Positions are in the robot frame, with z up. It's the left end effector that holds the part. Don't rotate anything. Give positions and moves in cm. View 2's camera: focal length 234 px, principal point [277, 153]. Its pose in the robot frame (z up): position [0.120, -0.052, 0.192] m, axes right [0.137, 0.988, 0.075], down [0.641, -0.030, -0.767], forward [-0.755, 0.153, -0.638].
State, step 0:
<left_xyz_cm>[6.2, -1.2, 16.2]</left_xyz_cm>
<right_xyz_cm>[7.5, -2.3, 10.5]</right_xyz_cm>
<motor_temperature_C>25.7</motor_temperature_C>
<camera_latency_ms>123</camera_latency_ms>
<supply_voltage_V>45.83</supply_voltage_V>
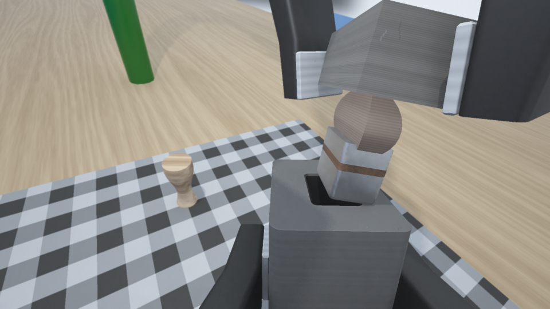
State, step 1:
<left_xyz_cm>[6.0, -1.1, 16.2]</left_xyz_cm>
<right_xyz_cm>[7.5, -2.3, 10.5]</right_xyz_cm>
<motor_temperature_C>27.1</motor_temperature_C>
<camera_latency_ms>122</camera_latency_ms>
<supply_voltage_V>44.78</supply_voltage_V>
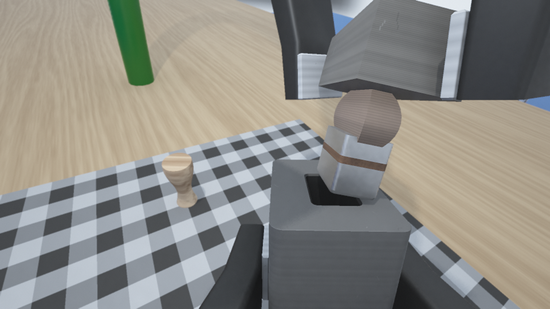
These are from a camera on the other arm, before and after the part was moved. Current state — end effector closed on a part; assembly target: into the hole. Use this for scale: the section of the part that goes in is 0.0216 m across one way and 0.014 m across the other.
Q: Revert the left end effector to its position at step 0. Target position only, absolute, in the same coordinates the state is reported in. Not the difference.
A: [6.2, -1.2, 16.2]
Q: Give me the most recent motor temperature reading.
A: 27.1 C
